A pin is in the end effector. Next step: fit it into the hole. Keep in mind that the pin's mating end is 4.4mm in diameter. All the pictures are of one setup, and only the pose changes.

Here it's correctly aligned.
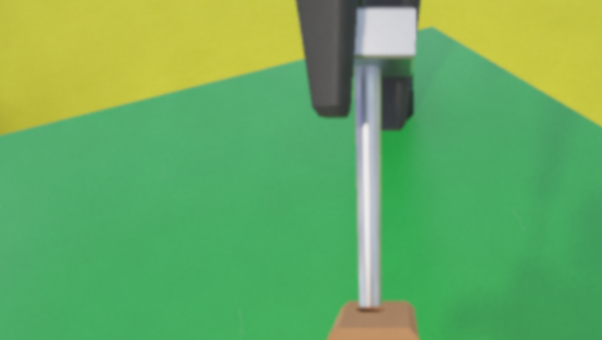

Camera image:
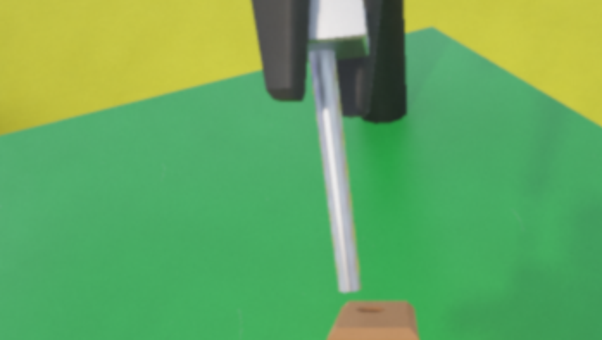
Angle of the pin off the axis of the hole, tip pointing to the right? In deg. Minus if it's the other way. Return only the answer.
+5.6
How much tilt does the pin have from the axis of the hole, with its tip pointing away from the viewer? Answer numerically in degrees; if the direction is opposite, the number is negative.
+1.1
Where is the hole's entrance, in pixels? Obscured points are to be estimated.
(370, 309)

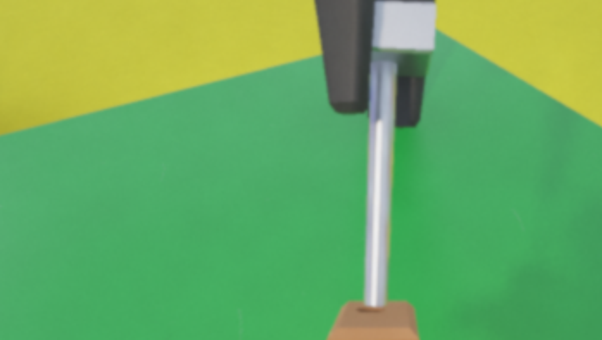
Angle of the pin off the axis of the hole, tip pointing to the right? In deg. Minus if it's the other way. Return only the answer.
-2.5
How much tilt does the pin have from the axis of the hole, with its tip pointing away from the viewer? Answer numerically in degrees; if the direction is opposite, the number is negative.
-2.8
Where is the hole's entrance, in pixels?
(370, 309)

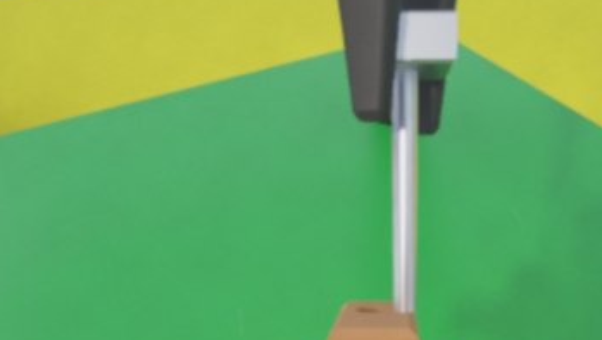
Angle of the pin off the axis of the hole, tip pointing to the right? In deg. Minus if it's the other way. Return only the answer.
+0.3
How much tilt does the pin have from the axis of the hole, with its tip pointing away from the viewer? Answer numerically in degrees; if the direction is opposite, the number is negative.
+0.5
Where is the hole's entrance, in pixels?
(370, 309)
